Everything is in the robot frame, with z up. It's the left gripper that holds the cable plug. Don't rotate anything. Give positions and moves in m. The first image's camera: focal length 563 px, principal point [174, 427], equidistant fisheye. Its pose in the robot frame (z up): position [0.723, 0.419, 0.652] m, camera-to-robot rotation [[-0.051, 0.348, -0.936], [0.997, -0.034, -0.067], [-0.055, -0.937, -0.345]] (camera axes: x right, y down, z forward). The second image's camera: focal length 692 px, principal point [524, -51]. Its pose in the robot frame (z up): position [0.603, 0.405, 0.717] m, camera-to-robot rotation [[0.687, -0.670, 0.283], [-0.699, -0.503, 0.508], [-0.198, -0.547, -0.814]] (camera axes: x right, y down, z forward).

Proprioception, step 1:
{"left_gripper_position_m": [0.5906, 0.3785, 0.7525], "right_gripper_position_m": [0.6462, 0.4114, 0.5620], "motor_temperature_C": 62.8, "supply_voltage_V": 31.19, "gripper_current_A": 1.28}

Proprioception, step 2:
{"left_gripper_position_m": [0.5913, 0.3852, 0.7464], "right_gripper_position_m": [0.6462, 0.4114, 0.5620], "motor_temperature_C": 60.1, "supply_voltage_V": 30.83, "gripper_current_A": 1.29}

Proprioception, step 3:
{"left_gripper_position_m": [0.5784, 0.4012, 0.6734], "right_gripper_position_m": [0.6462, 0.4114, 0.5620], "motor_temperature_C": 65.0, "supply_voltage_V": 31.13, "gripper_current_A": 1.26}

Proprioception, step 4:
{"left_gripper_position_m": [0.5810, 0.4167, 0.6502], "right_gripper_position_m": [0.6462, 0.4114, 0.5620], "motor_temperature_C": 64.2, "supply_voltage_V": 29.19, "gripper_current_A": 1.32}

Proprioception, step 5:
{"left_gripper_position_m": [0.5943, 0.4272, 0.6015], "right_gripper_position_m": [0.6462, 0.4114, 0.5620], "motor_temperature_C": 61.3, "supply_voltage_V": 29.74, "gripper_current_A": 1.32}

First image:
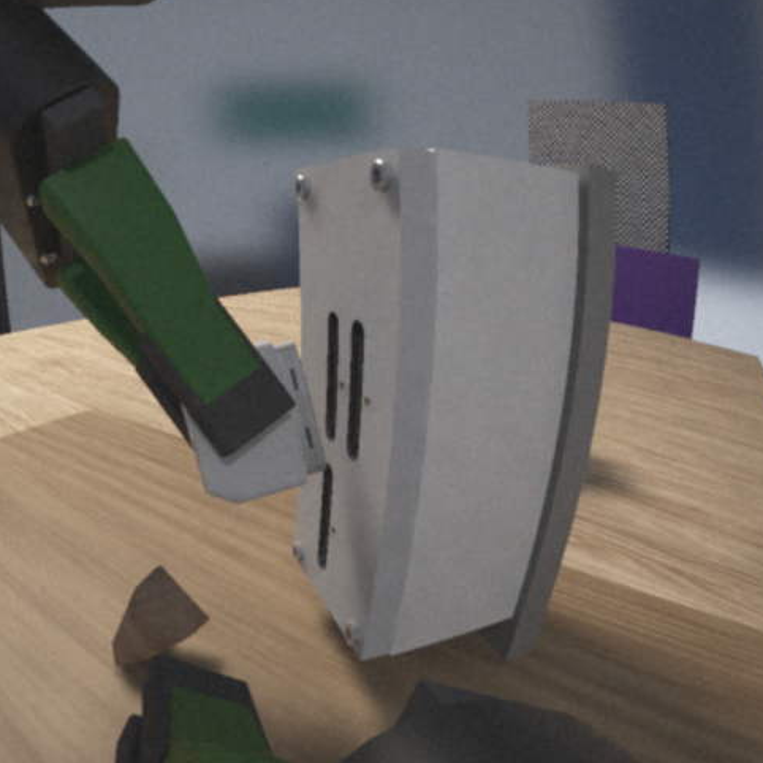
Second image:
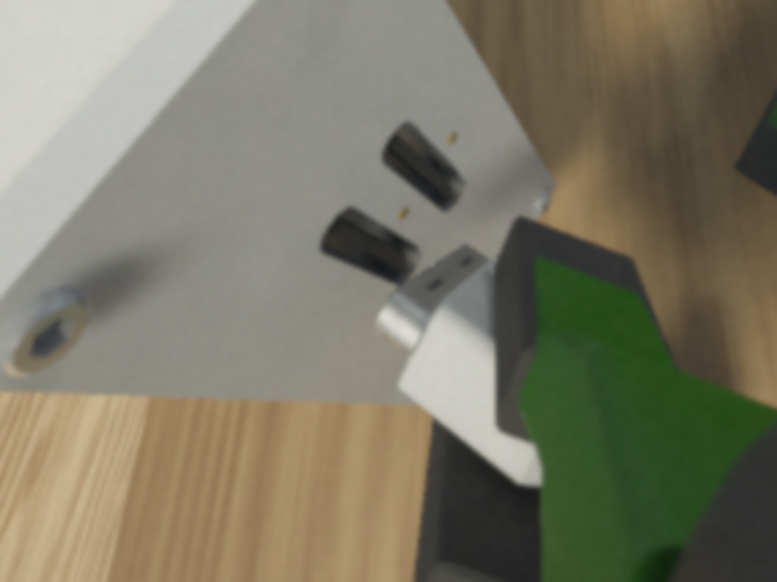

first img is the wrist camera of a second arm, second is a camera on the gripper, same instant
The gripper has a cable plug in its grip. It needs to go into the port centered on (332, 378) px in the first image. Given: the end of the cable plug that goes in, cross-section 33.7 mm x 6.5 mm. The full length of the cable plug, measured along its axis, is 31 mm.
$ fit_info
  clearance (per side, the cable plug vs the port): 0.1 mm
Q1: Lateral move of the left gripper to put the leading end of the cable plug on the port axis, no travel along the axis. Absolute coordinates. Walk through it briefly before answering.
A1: Now at [0.5943, 0.4272, 0.6015]
Move by [-0.0002, 0.0000, 0.0066]
x: 0.5943 - 0.0002 = 0.5941
y: 0.4272 + 0.0000 = 0.4272
z: 0.6015 + 0.0066 = 0.6081
=> [0.5941, 0.4272, 0.6081]
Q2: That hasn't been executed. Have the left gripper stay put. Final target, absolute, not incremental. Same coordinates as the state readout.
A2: [0.5943, 0.4272, 0.6015]
